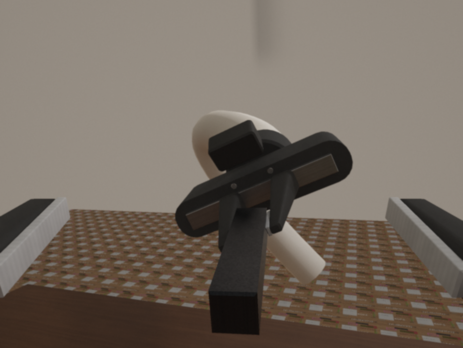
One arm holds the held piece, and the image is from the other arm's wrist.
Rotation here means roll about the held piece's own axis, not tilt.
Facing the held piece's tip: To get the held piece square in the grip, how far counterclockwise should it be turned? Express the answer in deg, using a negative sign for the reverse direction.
22
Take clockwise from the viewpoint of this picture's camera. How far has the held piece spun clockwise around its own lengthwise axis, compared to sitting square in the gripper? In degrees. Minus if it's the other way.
22
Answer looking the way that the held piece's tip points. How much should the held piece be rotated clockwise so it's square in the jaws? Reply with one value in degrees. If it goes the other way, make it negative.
22
